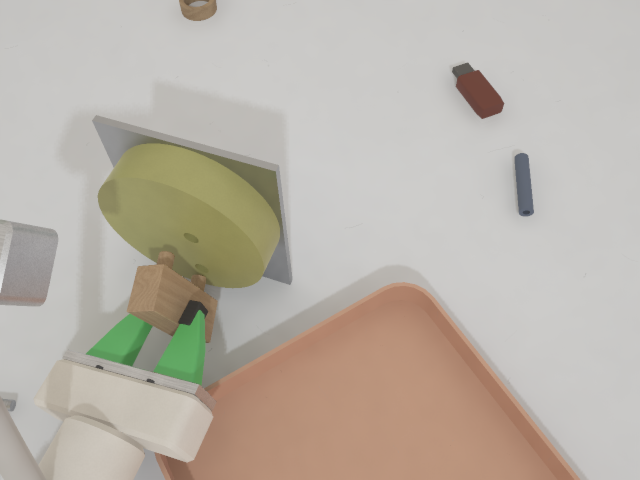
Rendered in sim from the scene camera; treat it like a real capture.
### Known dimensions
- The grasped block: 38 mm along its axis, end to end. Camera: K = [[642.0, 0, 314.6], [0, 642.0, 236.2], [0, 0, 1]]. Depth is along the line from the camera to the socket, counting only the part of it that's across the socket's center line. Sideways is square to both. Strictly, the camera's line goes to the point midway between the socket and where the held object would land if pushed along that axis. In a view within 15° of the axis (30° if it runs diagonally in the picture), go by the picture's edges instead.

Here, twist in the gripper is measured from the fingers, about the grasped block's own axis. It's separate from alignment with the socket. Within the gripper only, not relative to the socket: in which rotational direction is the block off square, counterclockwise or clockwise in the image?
Counterclockwise

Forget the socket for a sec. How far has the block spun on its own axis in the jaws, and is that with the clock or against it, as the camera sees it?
2.6 degrees against the clock

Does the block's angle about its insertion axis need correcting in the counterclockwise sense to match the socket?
No.

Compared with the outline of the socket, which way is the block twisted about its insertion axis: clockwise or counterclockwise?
It's twisted counterclockwise.

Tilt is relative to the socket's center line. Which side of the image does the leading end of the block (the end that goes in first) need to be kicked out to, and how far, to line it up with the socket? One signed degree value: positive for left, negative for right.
-15.5°

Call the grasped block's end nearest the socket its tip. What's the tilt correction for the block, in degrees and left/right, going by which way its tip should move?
15.5° right

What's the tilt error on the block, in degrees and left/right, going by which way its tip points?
15.5° left

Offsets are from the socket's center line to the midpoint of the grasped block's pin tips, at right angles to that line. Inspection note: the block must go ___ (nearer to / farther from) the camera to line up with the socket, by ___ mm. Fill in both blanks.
Nearer to, 13 mm

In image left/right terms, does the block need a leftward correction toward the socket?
No

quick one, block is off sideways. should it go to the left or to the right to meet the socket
to the right
